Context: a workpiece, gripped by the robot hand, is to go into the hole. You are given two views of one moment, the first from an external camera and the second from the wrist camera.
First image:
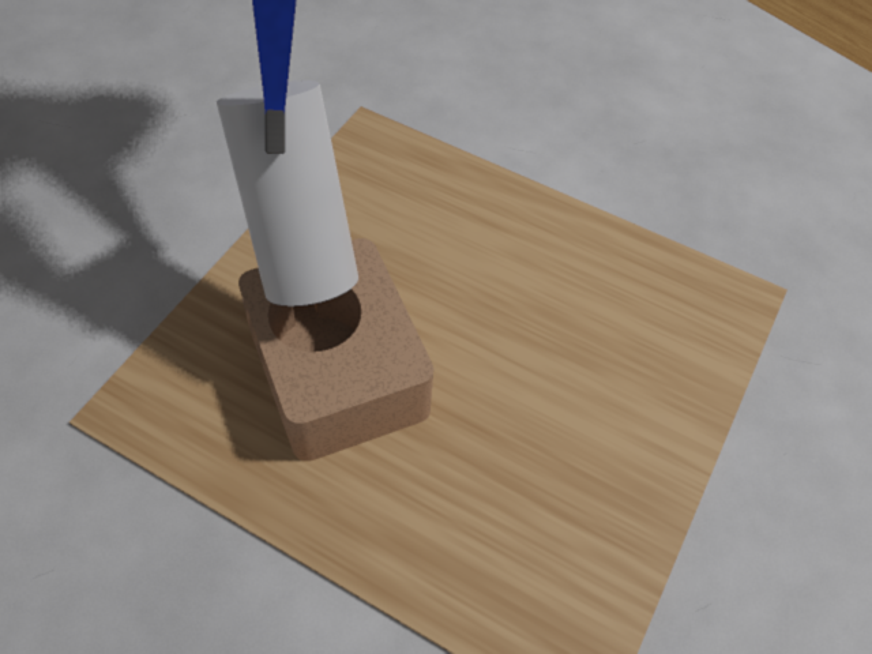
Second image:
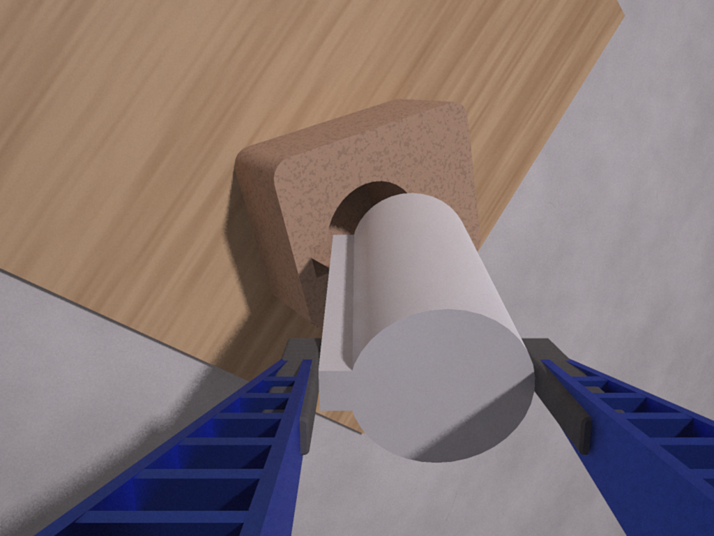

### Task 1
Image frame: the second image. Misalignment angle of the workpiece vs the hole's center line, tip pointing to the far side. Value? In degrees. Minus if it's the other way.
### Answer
+27
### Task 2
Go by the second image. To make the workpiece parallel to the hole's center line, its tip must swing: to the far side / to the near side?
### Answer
Near side
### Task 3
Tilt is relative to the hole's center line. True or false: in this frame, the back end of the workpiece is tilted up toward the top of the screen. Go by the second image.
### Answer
False
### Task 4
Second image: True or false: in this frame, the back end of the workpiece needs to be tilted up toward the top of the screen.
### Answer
True
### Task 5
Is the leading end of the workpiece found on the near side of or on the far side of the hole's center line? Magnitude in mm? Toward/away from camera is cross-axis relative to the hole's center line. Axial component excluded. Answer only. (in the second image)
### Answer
0.3 mm to the far side
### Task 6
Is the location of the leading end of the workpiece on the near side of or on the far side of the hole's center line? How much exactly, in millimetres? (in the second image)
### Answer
0.3 mm to the far side
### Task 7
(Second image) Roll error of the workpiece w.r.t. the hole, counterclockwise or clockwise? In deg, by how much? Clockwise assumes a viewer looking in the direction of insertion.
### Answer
12° clockwise
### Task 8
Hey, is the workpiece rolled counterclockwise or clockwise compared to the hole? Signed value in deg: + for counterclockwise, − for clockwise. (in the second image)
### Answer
-12
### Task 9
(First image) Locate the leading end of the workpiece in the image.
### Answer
(312, 285)
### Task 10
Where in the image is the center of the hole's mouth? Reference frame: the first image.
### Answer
(314, 312)
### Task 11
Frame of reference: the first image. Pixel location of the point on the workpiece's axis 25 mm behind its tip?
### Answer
(299, 231)
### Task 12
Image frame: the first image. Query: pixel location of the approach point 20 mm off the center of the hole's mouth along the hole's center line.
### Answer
(311, 286)
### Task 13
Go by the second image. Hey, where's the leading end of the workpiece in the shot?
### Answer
(409, 249)
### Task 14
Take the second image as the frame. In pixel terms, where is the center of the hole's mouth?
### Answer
(375, 236)
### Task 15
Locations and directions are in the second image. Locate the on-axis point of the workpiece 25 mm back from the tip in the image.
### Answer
(416, 279)
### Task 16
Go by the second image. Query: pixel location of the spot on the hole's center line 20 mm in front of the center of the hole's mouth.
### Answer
(406, 249)
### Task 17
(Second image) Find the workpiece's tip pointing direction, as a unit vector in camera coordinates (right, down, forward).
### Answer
[0.00, -0.41, 0.91]
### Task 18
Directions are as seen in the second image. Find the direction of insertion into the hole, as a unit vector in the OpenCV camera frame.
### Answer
[-0.52, -0.27, 0.81]
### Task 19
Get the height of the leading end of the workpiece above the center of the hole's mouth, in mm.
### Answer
21.3
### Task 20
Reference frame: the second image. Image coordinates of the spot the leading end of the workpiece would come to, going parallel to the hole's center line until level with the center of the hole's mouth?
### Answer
(376, 235)
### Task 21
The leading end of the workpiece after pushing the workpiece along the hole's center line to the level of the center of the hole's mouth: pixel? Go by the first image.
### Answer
(315, 313)
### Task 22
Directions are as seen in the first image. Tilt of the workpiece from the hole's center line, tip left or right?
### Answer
Right
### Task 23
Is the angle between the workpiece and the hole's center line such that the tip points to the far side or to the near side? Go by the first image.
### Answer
Near side
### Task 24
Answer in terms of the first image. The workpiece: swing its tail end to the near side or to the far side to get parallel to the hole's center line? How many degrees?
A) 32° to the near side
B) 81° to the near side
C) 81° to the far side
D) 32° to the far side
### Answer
A
